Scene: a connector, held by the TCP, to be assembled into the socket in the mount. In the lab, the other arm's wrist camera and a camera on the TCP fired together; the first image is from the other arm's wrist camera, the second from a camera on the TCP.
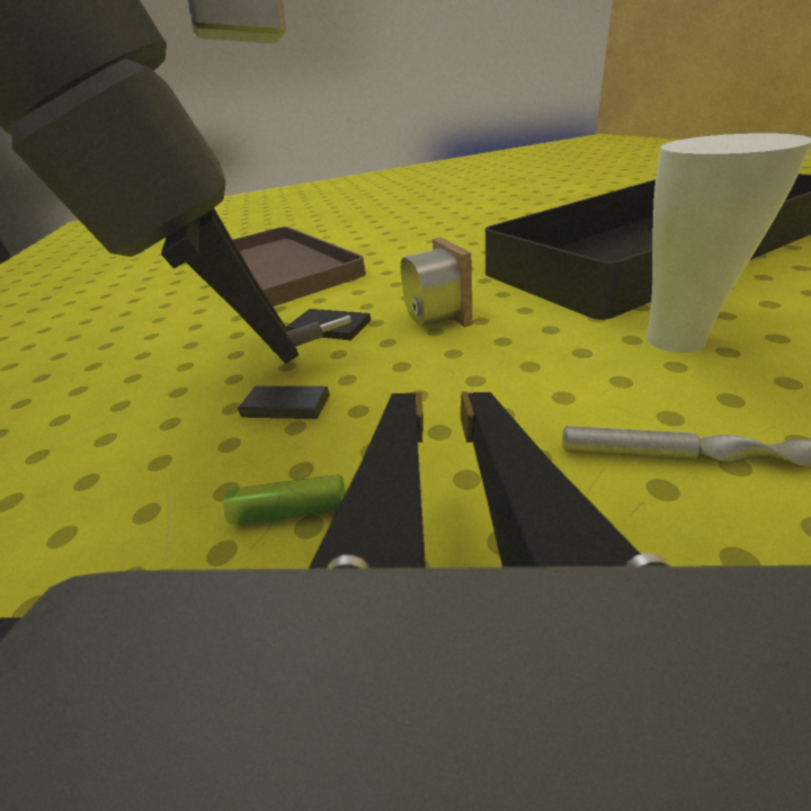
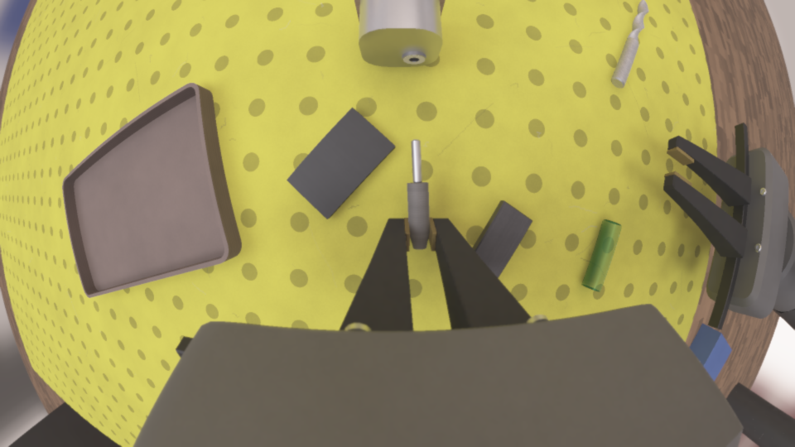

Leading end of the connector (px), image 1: (350, 318)
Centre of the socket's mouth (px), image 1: (414, 306)
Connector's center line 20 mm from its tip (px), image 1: (316, 330)
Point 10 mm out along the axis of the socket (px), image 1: (398, 310)
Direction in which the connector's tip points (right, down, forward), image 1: [0.90, -0.37, 0.22]
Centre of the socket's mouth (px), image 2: (414, 59)
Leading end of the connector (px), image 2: (415, 139)
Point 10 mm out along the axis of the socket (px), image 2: (414, 79)
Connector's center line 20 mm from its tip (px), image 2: (417, 187)
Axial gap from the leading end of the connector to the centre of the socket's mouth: 38 mm
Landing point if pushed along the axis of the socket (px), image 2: (414, 57)
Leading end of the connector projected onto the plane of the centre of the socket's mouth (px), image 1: (413, 302)
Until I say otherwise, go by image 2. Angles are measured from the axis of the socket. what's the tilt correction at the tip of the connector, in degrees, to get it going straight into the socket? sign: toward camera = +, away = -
-4°
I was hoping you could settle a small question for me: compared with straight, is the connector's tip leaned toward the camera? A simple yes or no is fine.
Yes
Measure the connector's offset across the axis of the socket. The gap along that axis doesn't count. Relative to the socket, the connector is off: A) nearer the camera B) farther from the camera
A
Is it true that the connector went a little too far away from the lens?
No
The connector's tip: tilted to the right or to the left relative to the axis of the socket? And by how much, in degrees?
Left, 2°
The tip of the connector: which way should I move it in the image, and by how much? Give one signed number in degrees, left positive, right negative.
-2°
